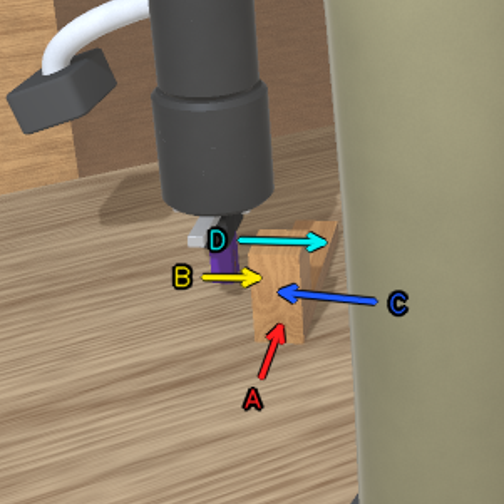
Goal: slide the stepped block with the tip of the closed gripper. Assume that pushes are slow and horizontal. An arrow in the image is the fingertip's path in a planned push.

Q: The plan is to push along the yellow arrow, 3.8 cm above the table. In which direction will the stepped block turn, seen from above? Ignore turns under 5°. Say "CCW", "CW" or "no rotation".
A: CCW
